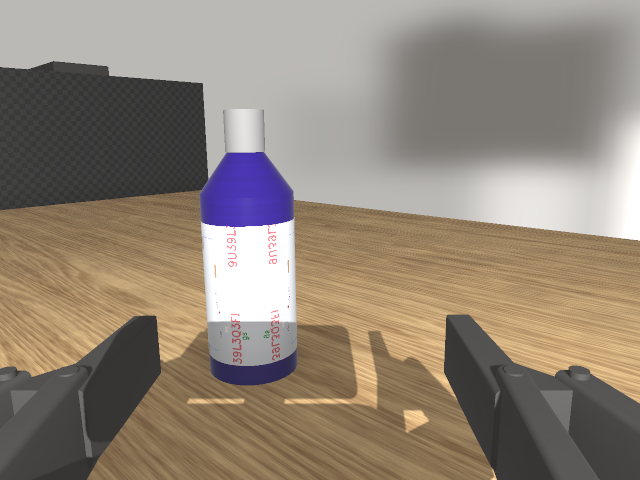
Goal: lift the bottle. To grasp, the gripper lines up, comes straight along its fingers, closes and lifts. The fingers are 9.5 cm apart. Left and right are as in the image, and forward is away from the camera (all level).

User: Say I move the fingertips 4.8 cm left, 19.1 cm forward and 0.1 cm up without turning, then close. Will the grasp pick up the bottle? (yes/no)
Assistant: yes

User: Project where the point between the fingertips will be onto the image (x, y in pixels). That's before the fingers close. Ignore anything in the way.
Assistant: (244, 232)

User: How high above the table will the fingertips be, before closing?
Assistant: 10.5 cm

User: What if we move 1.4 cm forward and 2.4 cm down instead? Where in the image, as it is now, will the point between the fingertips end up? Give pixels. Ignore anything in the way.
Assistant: (303, 389)

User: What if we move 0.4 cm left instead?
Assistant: (289, 344)
